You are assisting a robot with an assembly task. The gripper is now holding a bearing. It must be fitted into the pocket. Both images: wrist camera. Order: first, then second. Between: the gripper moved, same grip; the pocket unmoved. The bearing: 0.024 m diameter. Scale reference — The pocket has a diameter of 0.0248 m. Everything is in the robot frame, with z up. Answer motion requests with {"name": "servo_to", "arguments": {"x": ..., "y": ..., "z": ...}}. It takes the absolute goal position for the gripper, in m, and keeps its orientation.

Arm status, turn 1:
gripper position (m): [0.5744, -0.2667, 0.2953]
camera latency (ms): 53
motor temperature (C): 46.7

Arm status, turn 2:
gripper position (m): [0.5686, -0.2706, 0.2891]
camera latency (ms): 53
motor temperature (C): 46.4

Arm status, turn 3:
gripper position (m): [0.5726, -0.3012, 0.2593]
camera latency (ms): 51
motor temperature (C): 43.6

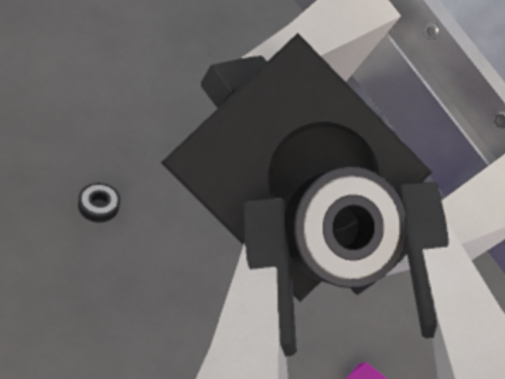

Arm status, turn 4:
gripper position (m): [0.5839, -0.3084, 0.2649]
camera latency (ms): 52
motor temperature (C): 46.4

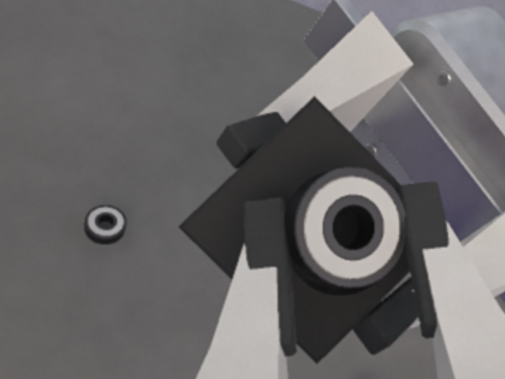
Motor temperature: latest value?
46.4 C
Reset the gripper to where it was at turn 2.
{"name": "servo_to", "arguments": {"x": 0.5686, "y": -0.2706, "z": 0.2891}}
